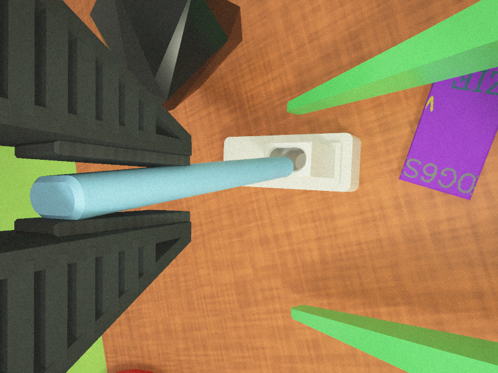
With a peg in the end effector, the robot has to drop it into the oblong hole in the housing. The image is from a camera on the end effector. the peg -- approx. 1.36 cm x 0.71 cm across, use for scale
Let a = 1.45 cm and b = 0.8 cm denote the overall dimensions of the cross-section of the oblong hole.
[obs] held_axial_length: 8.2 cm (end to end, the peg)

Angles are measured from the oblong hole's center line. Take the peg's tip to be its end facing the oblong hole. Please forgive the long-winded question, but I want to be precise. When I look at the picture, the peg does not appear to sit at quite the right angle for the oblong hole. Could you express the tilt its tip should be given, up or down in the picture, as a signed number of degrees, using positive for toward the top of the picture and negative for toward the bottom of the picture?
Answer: -6°
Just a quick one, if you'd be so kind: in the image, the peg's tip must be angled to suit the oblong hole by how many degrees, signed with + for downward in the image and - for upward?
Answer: +6°
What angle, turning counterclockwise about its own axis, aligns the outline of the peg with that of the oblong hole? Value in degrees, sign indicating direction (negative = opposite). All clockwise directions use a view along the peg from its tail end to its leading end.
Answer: -3
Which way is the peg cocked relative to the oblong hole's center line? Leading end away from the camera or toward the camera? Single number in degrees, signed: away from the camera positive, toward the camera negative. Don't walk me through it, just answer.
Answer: 4
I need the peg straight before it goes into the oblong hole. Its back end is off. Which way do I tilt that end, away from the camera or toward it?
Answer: Away from the camera.
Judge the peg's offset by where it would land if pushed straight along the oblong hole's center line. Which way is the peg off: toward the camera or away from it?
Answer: Away from the camera, 3 mm.
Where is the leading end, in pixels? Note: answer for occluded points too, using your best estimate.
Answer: (276, 166)
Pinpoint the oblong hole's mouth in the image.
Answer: (286, 158)
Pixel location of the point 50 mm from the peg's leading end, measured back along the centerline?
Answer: (185, 179)
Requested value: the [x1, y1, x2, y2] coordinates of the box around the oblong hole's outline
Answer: [268, 147, 304, 170]
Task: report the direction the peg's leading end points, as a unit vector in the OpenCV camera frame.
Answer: [0.50, -0.11, 0.86]
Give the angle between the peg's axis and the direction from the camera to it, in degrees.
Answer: 25°
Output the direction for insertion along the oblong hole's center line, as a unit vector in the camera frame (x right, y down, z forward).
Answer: [0.55, 0.01, 0.84]
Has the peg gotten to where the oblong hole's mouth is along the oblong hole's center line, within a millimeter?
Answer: Yes
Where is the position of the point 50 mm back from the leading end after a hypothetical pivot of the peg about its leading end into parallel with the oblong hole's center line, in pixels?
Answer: (175, 155)
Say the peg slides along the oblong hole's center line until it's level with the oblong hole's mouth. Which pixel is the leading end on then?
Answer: (278, 167)
